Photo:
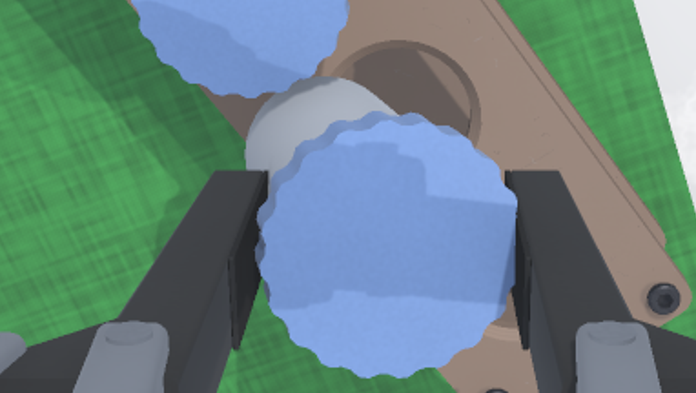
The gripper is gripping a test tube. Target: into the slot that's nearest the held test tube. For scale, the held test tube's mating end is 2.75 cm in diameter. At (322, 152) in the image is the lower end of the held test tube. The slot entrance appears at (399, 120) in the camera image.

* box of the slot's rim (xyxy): [327, 50, 471, 187]
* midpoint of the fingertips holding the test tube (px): (386, 209)
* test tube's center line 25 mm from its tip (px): (345, 184)
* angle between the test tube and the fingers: 13°
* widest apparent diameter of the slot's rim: 144 px
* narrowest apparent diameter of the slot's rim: 136 px

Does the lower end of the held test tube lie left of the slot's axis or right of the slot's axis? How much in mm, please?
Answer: 13.3 mm left

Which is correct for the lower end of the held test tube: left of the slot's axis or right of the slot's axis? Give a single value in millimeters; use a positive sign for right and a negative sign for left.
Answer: -13.3
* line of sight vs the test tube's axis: 14°

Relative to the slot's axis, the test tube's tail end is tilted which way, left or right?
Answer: right
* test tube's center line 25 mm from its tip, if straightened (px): (311, 205)
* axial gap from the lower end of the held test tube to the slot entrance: 21.5 mm
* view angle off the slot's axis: 18°

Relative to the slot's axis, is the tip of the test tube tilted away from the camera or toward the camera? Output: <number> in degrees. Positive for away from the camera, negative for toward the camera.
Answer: +10
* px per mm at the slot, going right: 5.1
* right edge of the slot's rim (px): (470, 129)
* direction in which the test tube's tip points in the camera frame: [-0.22, -0.24, 0.94]

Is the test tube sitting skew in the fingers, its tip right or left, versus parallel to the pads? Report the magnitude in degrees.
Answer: 13° left
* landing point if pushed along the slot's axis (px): (330, 115)
